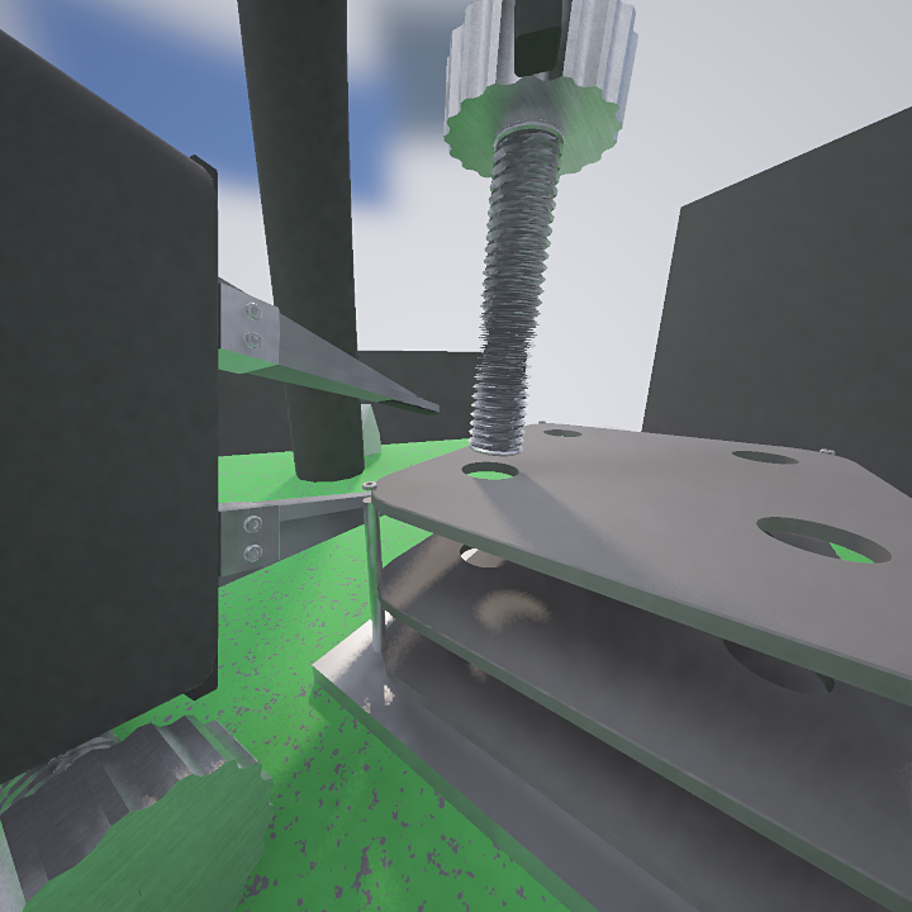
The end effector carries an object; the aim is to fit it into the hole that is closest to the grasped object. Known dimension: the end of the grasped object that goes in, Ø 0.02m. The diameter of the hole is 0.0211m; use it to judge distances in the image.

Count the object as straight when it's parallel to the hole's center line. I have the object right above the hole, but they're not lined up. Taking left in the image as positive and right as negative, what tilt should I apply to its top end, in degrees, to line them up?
3°

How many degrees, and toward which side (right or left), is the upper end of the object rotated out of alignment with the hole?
3° to the right

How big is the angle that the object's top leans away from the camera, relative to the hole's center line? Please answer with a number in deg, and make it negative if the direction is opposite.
-1
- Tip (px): (494, 449)
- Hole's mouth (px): (489, 469)
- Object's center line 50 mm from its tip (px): (511, 298)
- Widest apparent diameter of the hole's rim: 58 px
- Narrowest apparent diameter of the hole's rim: 17 px
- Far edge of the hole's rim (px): (490, 461)
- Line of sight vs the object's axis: 75°
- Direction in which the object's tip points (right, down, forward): [-0.06, 0.95, 0.32]
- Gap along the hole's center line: 7.6 mm
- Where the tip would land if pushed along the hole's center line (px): (494, 469)
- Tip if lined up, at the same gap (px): (490, 449)
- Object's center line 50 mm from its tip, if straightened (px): (502, 298)
